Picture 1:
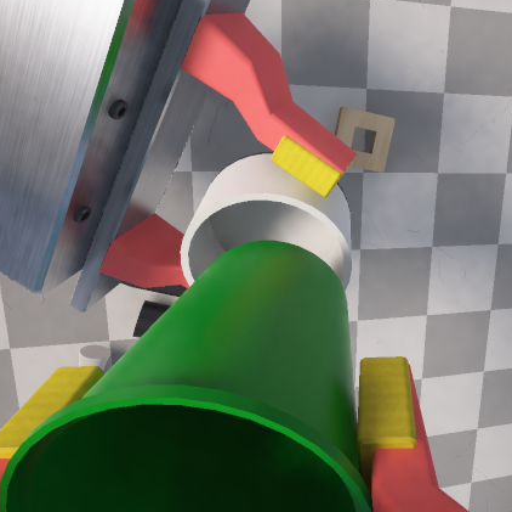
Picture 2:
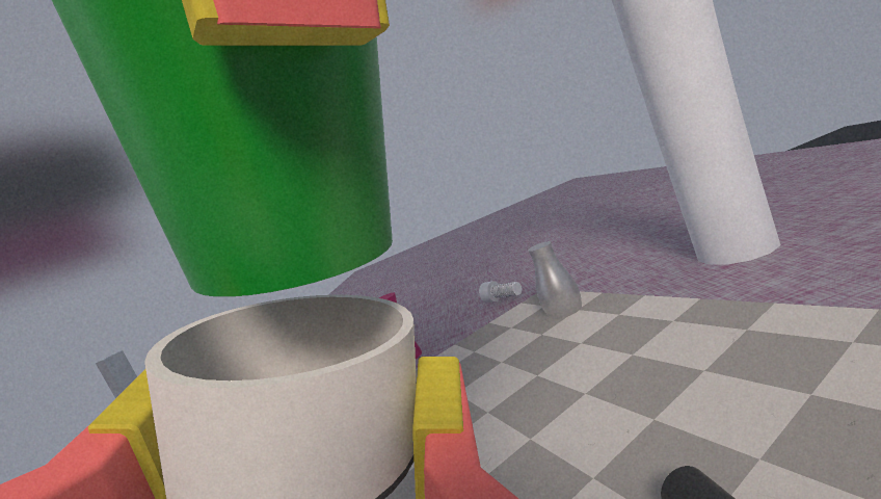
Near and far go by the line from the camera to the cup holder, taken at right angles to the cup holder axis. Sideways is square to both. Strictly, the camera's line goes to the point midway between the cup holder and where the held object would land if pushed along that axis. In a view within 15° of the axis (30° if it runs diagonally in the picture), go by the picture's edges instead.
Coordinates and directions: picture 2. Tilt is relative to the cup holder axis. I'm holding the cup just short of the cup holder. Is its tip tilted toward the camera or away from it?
Away from the camera.
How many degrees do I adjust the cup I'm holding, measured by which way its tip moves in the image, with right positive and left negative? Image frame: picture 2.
-8°
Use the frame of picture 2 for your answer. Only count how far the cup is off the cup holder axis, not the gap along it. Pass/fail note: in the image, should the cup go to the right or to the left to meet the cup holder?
To the left
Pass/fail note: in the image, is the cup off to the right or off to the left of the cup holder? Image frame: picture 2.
Off to the right
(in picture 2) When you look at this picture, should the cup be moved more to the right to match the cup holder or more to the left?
left
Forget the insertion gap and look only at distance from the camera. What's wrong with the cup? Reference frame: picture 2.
Too far from the camera.
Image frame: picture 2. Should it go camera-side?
Yes.
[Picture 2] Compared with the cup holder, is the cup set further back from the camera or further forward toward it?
Further back
